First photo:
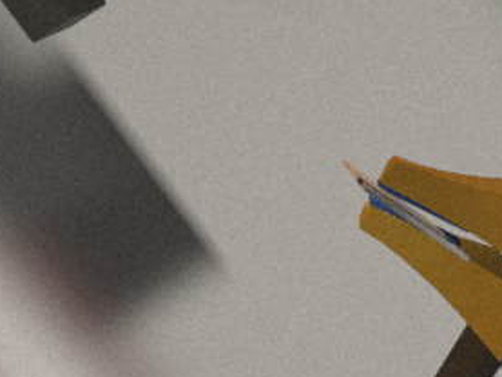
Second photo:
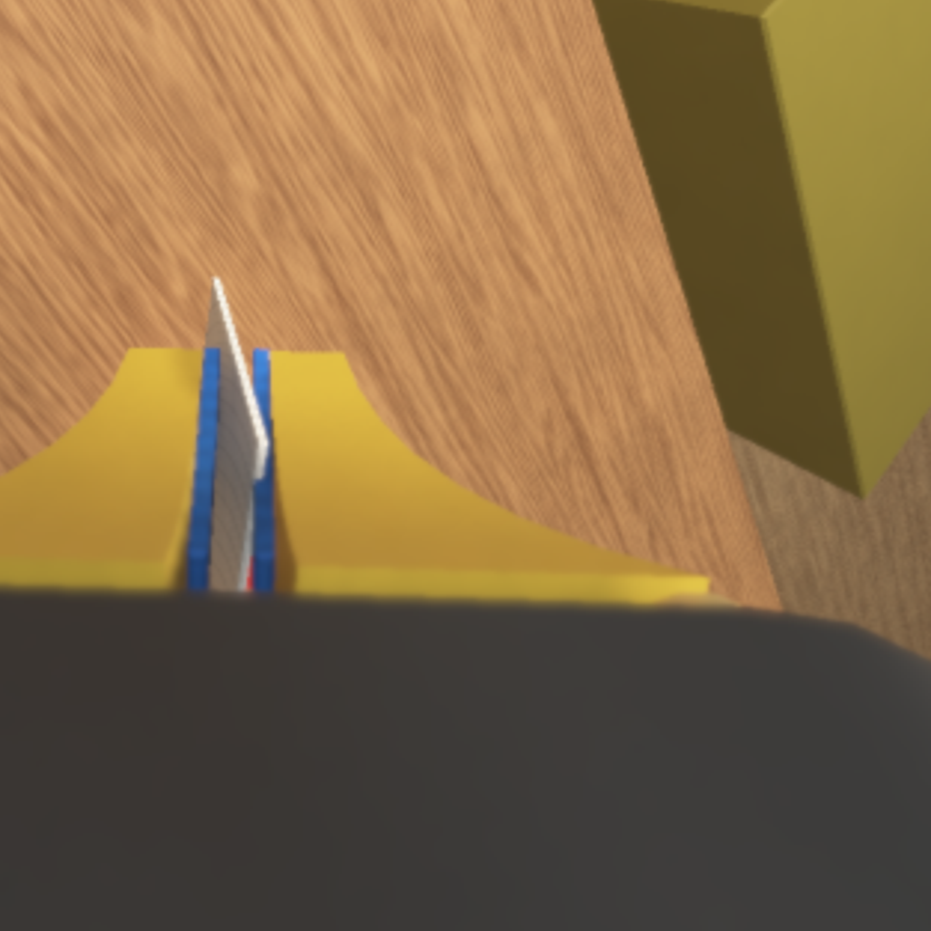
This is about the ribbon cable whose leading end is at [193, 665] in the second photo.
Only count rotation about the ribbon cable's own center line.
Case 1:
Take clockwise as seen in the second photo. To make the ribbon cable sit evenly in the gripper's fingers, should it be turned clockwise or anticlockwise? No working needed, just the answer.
Clockwise
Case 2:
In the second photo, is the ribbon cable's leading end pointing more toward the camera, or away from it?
Away
